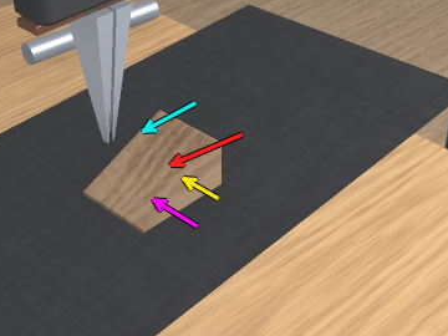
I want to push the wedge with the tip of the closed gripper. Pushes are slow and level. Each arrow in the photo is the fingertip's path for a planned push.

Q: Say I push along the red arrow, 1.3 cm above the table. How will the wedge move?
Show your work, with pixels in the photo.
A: The push goes from [241, 135] to [171, 164].
In the photo, it goes mostly left.
The center of mass is at [163, 169].
The push's line passes through the center of mass.
Pushing left, through the center of mass, slides it with almost no turn.
Answer: It slides along with almost no turn.
